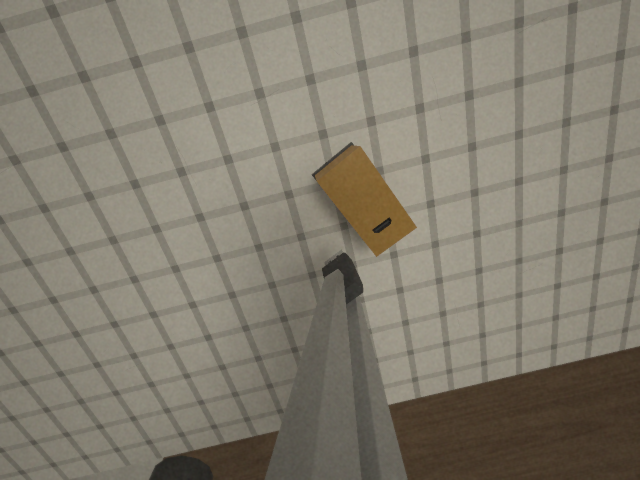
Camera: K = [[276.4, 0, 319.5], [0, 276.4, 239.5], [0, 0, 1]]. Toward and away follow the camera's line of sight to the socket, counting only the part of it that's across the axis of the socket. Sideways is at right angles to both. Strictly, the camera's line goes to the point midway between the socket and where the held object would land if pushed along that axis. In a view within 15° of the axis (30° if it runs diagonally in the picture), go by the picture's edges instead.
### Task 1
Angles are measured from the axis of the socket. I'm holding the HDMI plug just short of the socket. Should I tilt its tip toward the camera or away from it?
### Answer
Away from the camera.

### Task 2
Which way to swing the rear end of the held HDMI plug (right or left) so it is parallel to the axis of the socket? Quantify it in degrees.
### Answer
0 deg
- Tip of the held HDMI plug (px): (334, 258)
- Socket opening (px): (382, 226)
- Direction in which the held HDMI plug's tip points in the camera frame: [-0.11, -0.40, 0.91]
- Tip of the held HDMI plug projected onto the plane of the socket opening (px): (332, 251)
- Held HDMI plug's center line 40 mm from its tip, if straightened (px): (342, 288)
